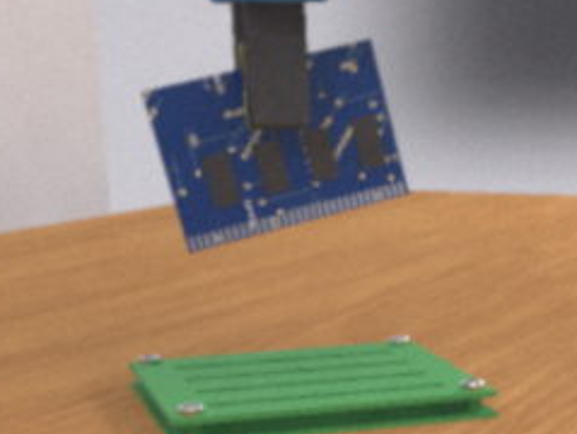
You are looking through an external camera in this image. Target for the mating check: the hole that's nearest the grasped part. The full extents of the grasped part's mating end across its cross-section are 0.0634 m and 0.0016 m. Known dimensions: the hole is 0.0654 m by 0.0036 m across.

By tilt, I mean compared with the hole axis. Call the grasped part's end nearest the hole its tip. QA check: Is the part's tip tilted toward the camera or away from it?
The tip is tilted 3° away from the camera.

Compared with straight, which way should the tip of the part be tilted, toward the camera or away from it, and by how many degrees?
Toward the camera, 3°

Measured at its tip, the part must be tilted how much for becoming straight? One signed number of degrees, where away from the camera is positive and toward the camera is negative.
-3°

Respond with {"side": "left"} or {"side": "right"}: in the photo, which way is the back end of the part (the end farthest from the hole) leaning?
{"side": "left"}

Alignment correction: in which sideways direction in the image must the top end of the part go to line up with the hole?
Right

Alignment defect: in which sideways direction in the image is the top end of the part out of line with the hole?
Left

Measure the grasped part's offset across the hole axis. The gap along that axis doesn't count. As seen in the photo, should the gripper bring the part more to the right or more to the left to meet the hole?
It should bring it more to the right.
